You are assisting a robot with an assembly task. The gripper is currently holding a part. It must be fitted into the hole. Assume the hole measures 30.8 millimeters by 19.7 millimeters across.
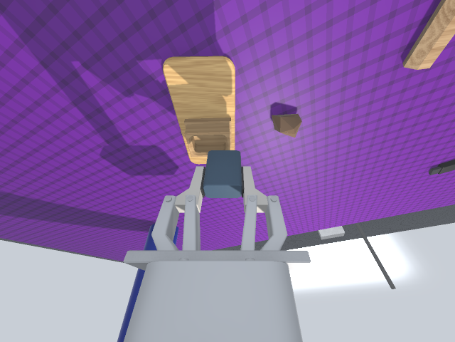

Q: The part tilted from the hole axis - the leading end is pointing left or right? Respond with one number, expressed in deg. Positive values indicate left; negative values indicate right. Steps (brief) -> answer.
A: Leading end at [224, 157]
30 mm back along its center line: [223, 183]
If it were straight, that would be at [225, 182]
The difference has a component of 1.9 px left
At about 1.21 px/mm, that's 1.9 / 1.21 = 1.6 mm
Its tail end leans asin(1.6 / 30) = 3° that way, so its leading end points right
So: -3

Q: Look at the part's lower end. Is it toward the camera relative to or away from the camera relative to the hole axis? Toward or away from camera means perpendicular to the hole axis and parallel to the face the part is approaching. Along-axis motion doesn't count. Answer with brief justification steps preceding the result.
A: Leading end at [224, 157], hole at [209, 145]
Gap along the axis ≈ 8.1 mm
Pushed straight in, it lands at [224, 151]
Its miss has a component of 5.5 px away from the camera
Scale that way ≈ 0.81 px/mm
Offset = 5.5 / 0.81 = 6.8 mm
So: Away

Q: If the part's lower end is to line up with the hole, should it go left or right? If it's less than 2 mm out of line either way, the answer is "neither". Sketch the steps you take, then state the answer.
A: Leading end at [224, 157], hole at [209, 145]
Gap along the axis ≈ 8.1 mm
Pushed straight in, it lands at [224, 151]
Its miss has a component of 15.5 px right
Scale that way ≈ 1.05 px/mm
Offset = 15.5 / 1.05 = 14.8 mm
So: Left

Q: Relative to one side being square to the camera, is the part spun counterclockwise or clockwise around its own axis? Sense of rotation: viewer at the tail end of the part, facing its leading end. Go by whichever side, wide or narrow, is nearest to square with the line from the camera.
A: Counterclockwise

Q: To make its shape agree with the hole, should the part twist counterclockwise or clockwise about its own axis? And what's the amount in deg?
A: 0°

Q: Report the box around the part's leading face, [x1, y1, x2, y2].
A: [208, 150, 240, 164]

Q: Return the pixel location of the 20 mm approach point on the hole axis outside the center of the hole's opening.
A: [208, 160]

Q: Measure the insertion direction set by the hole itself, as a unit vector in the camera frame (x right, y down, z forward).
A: [-0.05, -0.78, 0.63]

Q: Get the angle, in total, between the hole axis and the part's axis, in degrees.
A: 3
